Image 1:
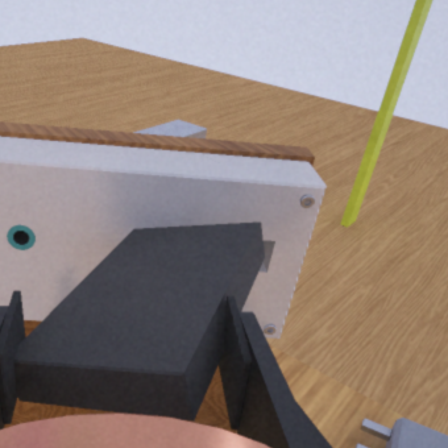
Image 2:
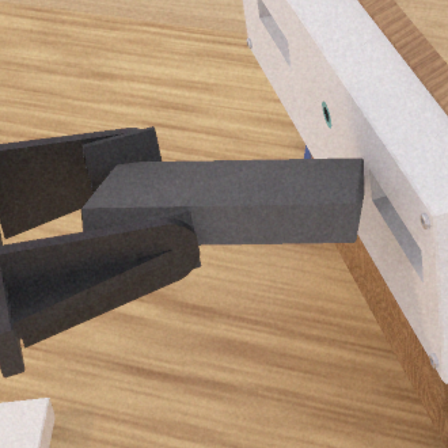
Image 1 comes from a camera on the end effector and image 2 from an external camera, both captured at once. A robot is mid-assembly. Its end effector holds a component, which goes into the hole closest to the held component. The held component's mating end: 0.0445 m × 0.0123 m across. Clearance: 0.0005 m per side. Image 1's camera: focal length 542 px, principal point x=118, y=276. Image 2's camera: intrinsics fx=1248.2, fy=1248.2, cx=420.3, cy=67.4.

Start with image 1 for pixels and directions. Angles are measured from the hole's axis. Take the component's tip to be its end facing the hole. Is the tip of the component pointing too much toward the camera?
No
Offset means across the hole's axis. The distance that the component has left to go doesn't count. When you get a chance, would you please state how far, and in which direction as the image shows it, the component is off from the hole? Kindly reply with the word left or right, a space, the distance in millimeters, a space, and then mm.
left 3 mm
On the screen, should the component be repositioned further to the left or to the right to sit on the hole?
It should be repositioned further to the right.
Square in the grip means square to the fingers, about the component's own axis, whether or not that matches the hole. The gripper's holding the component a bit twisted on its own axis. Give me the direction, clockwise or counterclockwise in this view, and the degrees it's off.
Counterclockwise, 14°
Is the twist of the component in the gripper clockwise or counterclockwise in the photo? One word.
counterclockwise
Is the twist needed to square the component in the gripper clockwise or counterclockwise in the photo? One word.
clockwise
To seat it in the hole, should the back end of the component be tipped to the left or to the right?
right
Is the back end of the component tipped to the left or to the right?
left
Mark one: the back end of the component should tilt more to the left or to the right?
right
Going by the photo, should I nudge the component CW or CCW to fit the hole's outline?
Nudge it 18° CW.
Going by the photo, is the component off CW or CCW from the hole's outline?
It's off 18° CCW.
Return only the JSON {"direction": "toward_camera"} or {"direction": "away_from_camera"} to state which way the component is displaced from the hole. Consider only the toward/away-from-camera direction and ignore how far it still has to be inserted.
{"direction": "toward_camera"}
